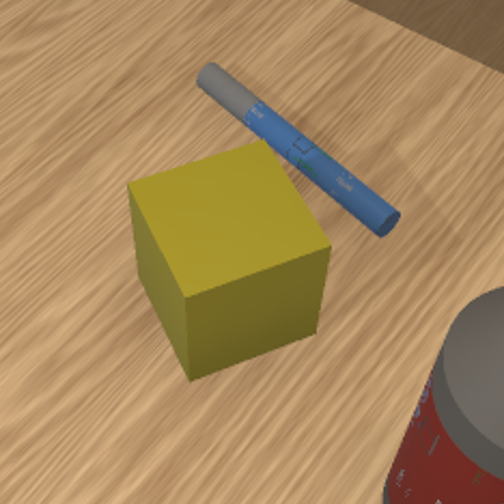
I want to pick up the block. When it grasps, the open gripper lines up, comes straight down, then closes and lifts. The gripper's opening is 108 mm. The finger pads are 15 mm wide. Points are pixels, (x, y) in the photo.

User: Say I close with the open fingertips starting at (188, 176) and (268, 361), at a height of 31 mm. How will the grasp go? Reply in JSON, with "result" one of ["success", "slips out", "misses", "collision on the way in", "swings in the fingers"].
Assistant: {"result": "success"}
